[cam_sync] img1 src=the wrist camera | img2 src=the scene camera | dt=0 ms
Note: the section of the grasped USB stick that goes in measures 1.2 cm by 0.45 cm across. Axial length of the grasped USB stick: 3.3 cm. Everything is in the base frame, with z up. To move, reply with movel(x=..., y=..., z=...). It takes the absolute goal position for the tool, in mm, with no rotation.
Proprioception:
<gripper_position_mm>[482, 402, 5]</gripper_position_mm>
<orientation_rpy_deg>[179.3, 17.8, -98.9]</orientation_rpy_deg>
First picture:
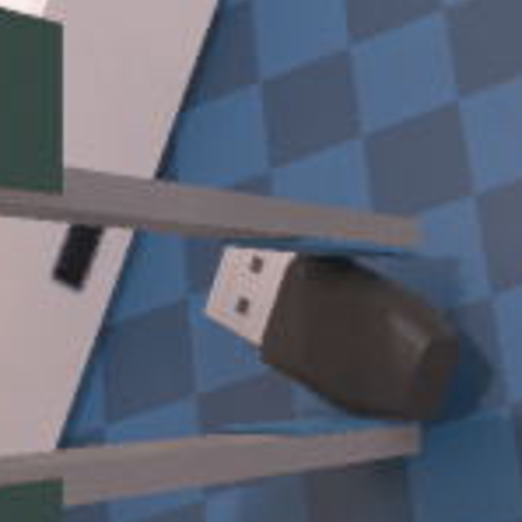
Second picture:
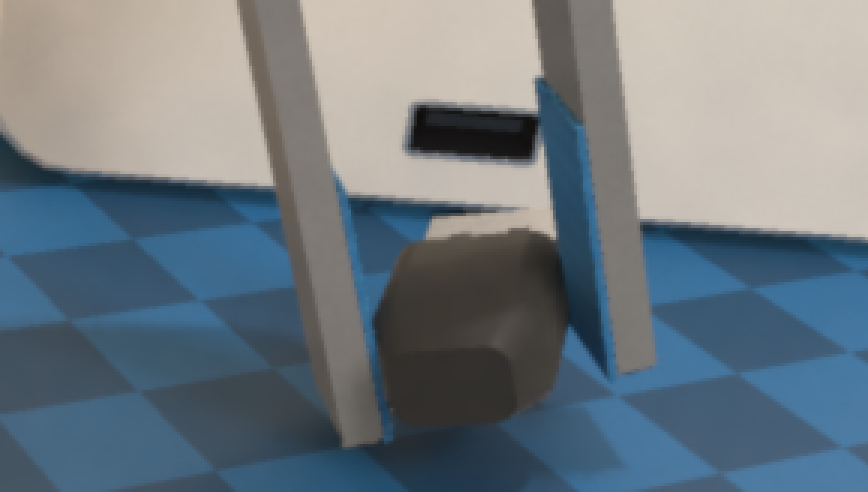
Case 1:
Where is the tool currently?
[482, 402, 5]
